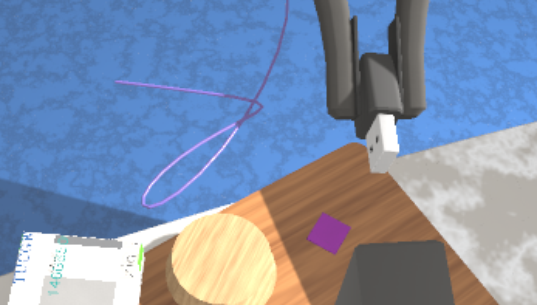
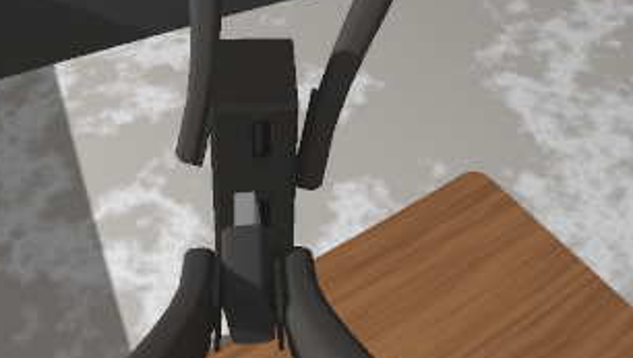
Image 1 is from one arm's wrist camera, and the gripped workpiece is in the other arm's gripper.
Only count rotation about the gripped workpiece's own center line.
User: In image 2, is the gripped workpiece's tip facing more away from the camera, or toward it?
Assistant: Away

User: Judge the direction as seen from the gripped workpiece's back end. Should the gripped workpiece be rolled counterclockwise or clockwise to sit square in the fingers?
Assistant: Clockwise

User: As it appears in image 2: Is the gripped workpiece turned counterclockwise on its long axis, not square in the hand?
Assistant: Yes
